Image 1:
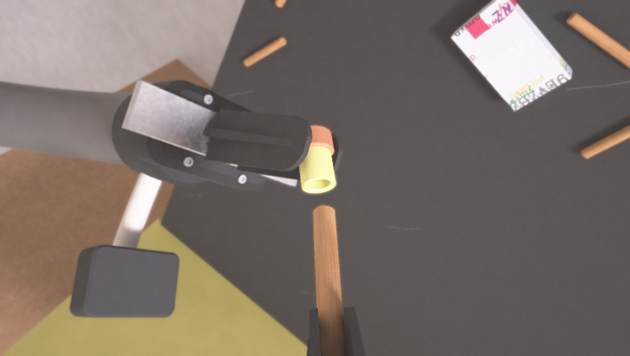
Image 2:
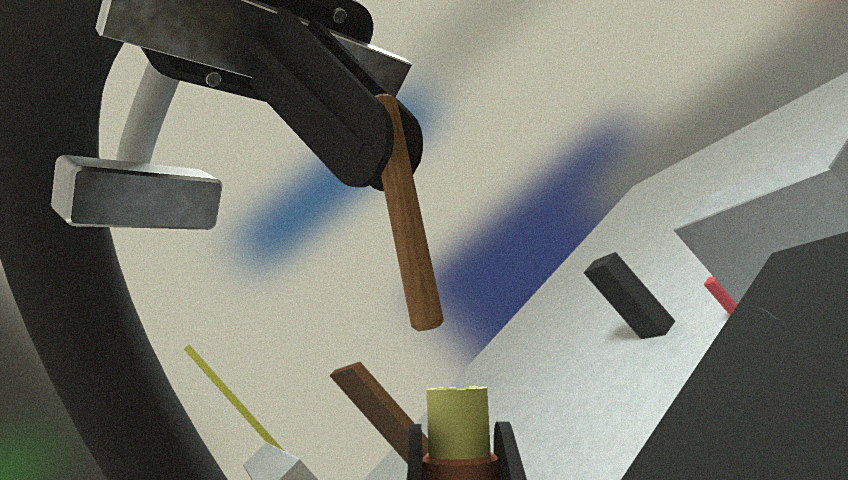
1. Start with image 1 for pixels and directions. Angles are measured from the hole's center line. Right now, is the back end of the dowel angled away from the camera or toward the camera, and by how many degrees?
Toward the camera, 9 degrees
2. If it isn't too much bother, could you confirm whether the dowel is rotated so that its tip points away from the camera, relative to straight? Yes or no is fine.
Yes
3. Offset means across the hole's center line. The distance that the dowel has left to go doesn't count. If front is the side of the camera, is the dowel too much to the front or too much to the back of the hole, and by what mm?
Too much to the front, 8.0 mm.
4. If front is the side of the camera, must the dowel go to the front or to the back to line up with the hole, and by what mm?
To the back, 8.0 mm.
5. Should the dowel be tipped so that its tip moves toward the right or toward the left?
Its tip should move toward the left.
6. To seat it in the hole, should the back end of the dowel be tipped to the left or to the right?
right
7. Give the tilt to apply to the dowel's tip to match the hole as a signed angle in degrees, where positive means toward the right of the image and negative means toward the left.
-4°
